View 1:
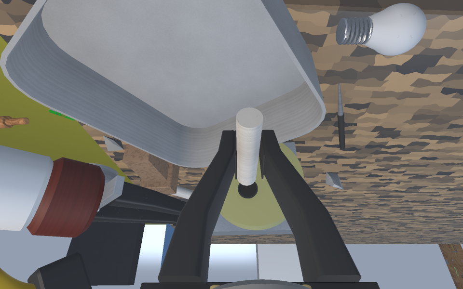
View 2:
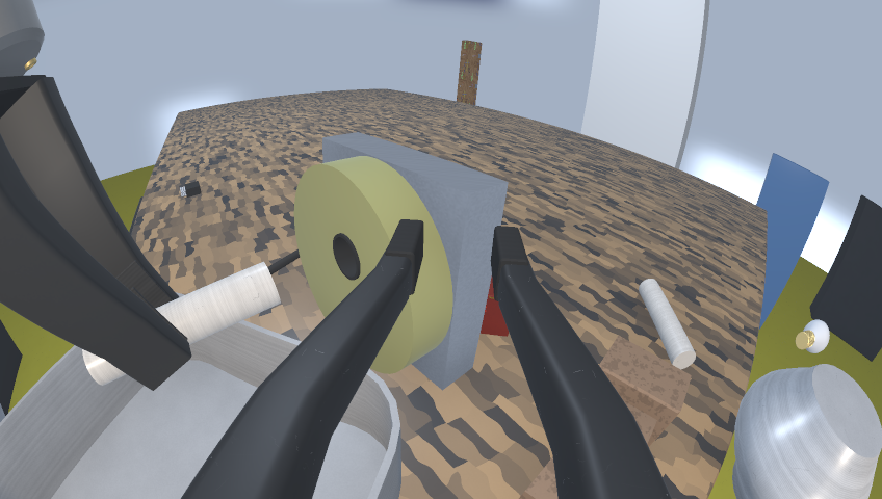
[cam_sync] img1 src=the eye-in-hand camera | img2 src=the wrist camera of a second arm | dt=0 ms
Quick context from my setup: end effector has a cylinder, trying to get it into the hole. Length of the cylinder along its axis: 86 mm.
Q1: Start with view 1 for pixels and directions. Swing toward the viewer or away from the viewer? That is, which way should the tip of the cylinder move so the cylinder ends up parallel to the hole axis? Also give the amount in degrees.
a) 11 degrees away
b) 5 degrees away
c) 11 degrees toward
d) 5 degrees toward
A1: b
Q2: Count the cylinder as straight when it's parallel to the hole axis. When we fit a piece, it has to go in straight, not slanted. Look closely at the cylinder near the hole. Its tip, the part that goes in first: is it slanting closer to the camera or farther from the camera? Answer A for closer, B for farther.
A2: A
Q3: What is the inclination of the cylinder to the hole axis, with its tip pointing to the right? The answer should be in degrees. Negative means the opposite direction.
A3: -4
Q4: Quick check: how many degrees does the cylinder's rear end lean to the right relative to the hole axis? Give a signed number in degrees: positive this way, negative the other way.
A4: 4
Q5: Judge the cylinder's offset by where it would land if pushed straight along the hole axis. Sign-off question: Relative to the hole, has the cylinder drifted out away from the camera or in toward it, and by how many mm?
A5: In toward the camera, 1.4 mm
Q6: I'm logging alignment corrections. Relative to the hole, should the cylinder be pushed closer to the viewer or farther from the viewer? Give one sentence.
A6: It should be pushed farther from the viewer.
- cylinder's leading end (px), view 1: (246, 176)
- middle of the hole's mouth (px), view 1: (247, 188)
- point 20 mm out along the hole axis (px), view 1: (247, 181)
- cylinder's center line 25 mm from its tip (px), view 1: (247, 163)
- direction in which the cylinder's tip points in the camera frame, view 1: [0.02, 0.58, 0.81]
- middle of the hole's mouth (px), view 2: (344, 257)
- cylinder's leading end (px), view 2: (271, 282)
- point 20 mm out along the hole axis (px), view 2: (305, 272)
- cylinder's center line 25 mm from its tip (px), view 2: (217, 306)
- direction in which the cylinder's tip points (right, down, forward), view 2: [0.75, -0.35, 0.56]
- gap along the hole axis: 35.9 mm
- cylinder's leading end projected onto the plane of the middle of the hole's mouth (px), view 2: (344, 254)
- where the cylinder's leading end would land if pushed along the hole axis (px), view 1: (247, 189)
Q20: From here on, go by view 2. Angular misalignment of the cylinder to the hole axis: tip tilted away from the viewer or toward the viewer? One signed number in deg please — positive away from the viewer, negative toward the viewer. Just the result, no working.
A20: -6
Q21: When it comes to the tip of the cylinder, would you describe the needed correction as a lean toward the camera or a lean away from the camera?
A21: Away
